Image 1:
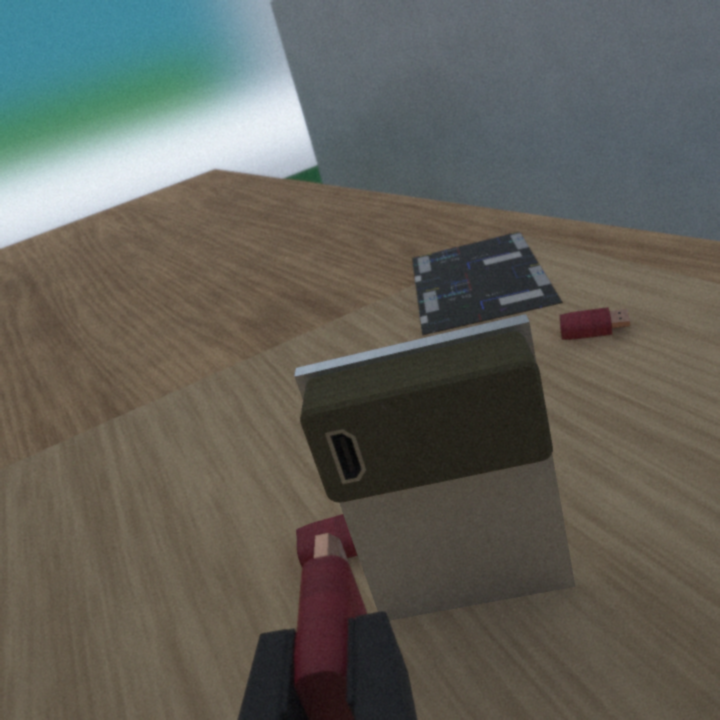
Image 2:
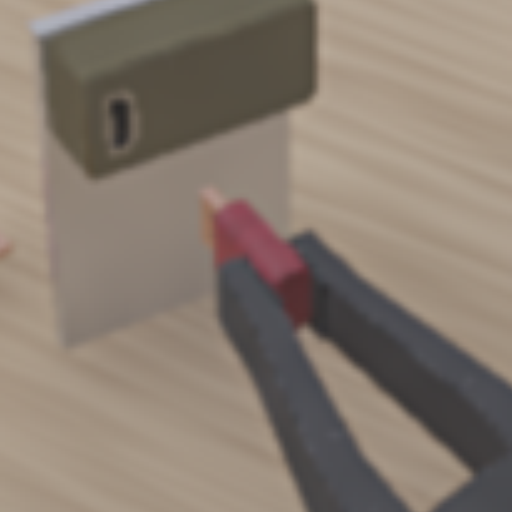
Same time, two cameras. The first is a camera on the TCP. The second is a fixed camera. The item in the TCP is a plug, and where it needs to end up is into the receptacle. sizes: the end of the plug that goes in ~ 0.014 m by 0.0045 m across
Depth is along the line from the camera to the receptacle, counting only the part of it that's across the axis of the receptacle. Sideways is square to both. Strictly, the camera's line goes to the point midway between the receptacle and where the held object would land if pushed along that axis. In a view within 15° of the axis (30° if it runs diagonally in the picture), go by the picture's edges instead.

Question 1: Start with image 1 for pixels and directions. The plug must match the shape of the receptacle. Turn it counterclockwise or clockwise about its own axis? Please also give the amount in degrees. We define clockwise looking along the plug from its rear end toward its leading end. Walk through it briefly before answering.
Across its leading end, its midline runs from (325, 559) to (346, 555)
Matched to the receptacle, that would run from (325, 559) to (346, 555)
So it's rolled about 0°
So: 0°

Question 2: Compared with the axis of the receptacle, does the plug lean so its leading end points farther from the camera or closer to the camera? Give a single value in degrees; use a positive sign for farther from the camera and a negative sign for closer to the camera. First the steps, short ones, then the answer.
Leading end at (335, 557)
30 mm back along its center line: (332, 685)
If it were straight, that would be at (327, 683)
The difference has a component of 1.4 px farther from the camera
At about 3.99 px/mm, that's 1.4 / 3.99 = 0.4 mm
Its rear end leans asin(0.4 / 30) = 1° that way, so its leading end points closer to the camera
So: -1

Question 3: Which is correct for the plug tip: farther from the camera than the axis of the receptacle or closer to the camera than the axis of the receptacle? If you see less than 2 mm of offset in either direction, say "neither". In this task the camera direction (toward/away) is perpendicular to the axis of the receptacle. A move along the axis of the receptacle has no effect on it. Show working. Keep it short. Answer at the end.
Image 1: leading end at (335, 557), receptacle at (347, 456)
Image 2: leading end at (209, 211), receptacle at (121, 122)
Let g be the gap along the axis, d the offset away from image 1's camera, and s the offset to the right in image 1
s ≈ -1.4 mm
In image 1 it looks 20.9 mm out along the axis: 0.58 g + 0.82 d + 0.01 s = 20.9
In image 2 it looks 1.8 mm across the axis (right is positive): -0.73 d + 0.68 s = 1.8
Solving: g = 41.4 mm, d = -3.8 mm
So: Closer

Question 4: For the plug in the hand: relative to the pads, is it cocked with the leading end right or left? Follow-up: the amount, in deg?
Left, 1°

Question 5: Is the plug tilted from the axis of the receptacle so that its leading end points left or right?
Left

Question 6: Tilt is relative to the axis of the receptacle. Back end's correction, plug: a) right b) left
b
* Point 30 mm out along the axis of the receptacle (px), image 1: (343, 533)
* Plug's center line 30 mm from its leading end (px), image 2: (281, 291)
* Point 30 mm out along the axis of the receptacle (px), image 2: (184, 195)
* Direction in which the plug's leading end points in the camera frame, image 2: [-0.53, -0.59, 0.61]
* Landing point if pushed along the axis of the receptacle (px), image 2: (120, 108)
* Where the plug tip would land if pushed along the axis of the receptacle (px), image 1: (342, 443)
